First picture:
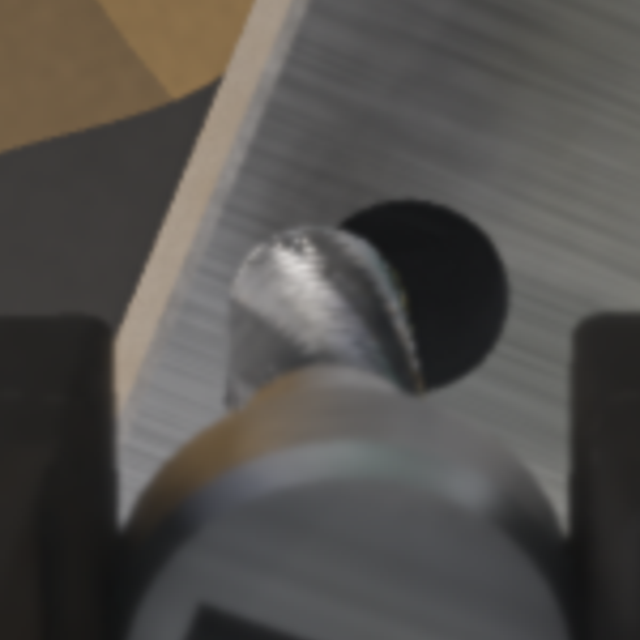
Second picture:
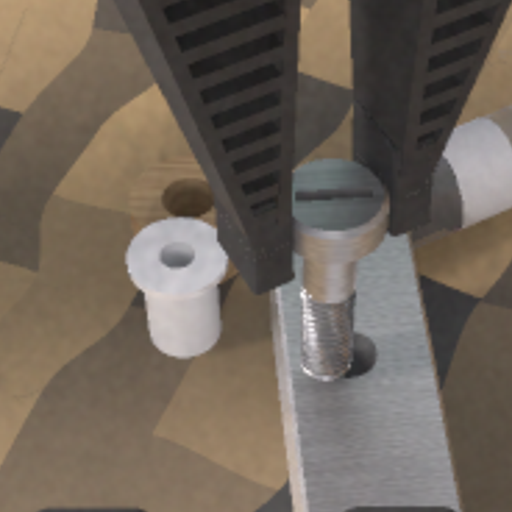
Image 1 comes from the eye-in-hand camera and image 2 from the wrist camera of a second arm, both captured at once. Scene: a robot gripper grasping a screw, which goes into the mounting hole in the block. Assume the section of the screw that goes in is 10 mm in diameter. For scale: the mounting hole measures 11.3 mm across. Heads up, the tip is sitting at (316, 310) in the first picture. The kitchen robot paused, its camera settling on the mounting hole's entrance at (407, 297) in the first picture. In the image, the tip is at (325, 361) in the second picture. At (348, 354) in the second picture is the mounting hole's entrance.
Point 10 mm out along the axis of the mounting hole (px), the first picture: (412, 359)
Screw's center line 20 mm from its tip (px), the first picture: (327, 445)
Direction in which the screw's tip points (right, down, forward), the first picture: [-0.04, -0.25, 0.97]
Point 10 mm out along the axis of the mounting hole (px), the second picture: (348, 321)
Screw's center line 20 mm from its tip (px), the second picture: (328, 291)
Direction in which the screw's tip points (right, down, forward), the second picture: [0.01, 0.61, 0.79]
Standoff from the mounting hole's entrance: 1 mm
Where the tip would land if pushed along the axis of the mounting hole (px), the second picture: (325, 365)
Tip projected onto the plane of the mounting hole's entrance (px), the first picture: (316, 302)
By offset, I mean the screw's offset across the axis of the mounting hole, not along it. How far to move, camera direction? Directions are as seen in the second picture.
3 mm away from the camera.
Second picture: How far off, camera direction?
3 mm too close to the camera.
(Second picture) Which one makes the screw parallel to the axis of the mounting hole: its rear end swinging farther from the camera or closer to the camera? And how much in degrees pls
1 degree closer
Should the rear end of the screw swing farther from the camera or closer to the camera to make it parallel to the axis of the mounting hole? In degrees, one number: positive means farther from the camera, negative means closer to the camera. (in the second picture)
-1
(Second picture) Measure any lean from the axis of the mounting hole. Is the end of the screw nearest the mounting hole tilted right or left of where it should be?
left
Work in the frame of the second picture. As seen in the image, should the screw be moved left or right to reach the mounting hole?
Right
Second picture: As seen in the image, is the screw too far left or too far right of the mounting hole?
Too far left
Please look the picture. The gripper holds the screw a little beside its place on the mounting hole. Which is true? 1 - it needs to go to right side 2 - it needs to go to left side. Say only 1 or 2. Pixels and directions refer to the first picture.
1
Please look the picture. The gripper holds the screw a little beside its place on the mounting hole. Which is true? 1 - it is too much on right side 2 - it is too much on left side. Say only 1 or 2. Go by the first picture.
2
